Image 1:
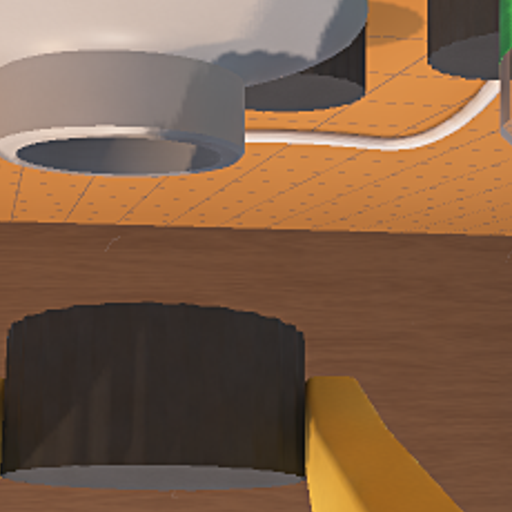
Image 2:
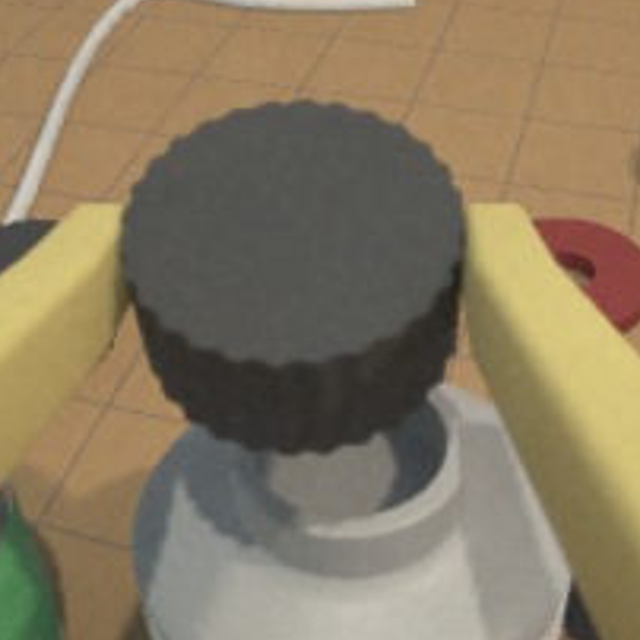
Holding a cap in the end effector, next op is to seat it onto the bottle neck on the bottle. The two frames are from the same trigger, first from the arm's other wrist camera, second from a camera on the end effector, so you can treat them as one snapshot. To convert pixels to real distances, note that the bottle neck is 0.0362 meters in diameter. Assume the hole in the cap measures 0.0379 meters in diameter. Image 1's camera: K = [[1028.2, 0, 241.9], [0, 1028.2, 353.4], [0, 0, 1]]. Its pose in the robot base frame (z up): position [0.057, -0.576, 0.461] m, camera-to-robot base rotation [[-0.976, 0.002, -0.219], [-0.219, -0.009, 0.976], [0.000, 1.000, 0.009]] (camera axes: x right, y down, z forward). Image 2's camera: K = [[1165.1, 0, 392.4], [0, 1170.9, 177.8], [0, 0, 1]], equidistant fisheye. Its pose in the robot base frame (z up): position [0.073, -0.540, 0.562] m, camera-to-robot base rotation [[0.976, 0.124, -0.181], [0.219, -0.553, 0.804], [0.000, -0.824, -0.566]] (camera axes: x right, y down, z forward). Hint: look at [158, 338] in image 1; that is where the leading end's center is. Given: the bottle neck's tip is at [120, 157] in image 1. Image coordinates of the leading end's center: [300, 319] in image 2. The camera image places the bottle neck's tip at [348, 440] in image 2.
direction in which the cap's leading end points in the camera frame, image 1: [0.01, -0.98, 0.20]
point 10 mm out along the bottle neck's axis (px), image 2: [347, 392]
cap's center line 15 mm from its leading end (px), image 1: [155, 443]
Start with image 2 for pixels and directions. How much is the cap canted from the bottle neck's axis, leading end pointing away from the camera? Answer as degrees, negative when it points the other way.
12
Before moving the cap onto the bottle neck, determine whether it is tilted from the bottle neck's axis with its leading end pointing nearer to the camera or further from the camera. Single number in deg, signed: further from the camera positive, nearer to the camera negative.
12
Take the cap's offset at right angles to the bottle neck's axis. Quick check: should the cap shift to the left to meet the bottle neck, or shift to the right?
It should shift to the right.
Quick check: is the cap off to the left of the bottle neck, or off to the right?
It's off to the left.
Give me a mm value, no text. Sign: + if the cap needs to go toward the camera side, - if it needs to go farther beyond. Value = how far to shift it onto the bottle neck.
-2
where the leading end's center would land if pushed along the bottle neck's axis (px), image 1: [157, 154]
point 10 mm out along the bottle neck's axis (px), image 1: [120, 226]
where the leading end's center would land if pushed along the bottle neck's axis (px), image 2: [309, 452]
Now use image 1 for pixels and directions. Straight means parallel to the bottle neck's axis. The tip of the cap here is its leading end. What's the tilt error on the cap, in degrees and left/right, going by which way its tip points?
2° right
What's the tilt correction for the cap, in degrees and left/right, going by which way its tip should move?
2° left
